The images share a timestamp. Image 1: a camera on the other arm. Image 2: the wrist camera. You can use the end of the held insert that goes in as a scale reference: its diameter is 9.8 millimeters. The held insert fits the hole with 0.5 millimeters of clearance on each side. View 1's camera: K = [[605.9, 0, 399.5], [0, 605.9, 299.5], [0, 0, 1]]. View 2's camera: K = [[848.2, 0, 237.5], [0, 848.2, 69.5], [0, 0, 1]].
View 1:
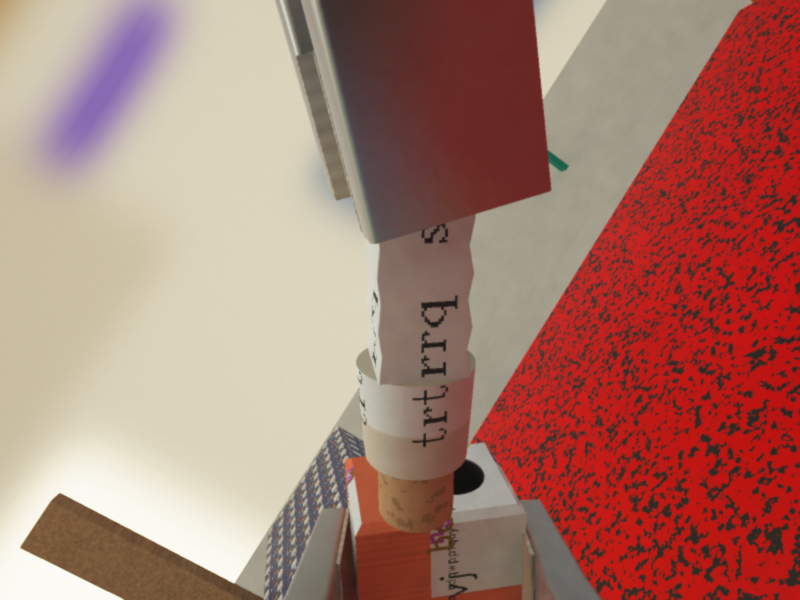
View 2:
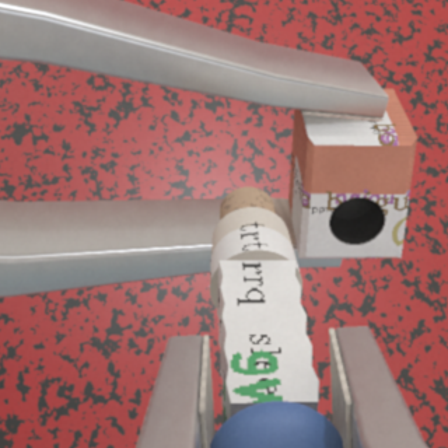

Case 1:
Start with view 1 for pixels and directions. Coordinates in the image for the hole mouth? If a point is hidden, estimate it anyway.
[452, 475]
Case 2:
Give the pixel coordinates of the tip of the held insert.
[415, 508]
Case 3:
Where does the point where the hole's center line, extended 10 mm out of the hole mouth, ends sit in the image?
[452, 425]
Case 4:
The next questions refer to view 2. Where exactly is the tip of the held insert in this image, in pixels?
[247, 209]
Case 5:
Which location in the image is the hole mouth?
[357, 221]
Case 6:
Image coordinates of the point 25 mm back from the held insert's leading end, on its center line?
[257, 303]
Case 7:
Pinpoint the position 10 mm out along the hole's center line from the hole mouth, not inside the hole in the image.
[366, 251]
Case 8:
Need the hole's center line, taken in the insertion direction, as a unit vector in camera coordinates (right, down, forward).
[-0.04, -0.40, 0.91]
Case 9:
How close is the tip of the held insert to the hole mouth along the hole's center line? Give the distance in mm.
12.1 mm
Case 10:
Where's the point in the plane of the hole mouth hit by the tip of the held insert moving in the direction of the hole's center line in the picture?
[243, 174]
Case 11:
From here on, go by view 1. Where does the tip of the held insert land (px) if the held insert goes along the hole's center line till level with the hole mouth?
[417, 581]
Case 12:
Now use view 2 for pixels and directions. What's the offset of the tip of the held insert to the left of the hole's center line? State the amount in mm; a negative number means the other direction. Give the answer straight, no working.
19.7
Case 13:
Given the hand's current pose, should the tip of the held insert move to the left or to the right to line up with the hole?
Right
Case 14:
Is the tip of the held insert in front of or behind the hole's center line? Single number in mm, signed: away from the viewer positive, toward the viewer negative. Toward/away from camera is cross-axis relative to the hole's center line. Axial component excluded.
-15.7
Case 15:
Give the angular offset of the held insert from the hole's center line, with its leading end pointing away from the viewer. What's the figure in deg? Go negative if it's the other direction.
-1
